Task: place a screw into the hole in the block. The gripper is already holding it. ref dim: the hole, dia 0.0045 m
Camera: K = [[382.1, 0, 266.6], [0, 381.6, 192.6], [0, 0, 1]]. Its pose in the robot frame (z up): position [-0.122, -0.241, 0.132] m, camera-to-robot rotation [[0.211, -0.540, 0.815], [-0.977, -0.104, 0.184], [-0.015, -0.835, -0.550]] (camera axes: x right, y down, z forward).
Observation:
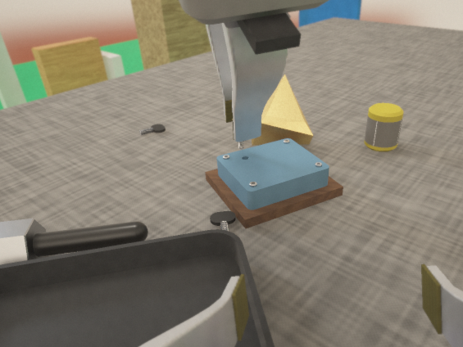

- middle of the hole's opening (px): (245, 157)
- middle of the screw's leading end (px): (241, 147)
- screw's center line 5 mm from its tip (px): (241, 141)
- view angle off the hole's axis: 62°
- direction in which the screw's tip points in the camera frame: [-0.05, 0.57, 0.82]
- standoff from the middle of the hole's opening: 3 mm
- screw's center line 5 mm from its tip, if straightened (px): (240, 140)
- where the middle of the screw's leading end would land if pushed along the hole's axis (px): (241, 151)

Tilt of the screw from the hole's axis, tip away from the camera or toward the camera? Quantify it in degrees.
Can't tell exactly from this view: probably between 13° toward and 28° away. A closer look or another angle would help.

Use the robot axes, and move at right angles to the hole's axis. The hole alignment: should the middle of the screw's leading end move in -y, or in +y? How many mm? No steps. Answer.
-y, 4 mm

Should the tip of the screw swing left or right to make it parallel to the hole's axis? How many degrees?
Unclear from this view: probably between 11° left and 18° right. A closer look or another angle would help.

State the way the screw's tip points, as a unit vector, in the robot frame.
[0.35, 0.14, -0.93]

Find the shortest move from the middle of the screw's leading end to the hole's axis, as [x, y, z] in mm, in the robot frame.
[-7.2, -4.5, 0.0]

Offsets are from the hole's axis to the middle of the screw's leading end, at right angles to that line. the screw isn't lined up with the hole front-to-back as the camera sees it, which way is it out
back, away from the camera

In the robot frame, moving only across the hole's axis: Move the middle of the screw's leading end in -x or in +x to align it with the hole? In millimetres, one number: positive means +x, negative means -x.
-7
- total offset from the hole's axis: 9 mm
